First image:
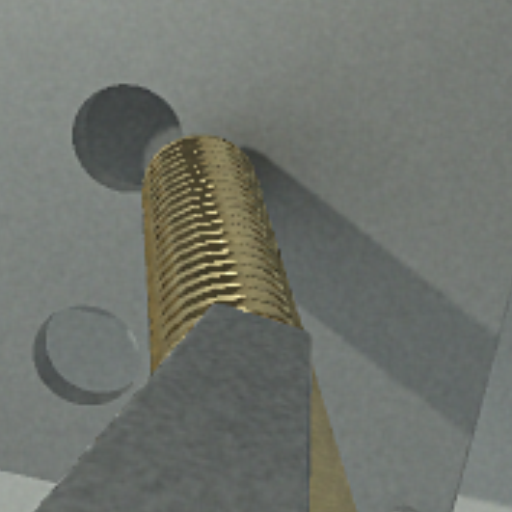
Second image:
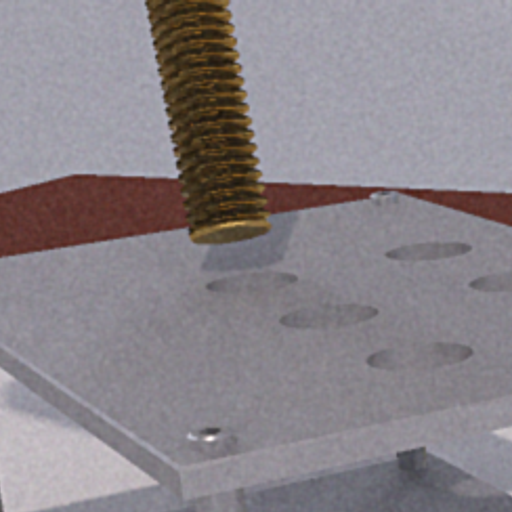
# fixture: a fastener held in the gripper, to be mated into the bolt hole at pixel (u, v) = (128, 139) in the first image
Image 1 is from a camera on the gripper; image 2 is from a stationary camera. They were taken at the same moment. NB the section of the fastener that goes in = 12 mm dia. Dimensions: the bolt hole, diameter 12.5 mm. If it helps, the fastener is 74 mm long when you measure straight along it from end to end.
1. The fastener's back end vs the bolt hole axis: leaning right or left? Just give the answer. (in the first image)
right

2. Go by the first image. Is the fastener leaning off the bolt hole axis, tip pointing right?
no

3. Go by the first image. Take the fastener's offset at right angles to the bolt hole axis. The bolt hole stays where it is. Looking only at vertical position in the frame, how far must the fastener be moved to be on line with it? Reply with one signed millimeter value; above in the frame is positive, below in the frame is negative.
+4 mm

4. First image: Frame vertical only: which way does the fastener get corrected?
Toward the top

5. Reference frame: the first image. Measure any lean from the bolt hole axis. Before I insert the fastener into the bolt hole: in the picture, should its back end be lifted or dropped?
Lifted

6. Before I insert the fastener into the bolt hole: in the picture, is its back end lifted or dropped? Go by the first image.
Dropped
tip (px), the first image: (199, 182)
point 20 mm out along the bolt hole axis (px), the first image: (50, 186)
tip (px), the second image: (231, 235)
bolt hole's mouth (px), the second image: (252, 282)
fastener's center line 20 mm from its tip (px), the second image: (205, 97)
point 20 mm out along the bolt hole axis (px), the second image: (234, 136)
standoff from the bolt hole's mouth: 5 mm
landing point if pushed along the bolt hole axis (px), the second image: (235, 269)
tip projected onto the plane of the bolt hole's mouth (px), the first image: (211, 171)

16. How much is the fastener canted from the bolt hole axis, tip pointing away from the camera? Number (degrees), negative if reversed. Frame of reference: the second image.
-21
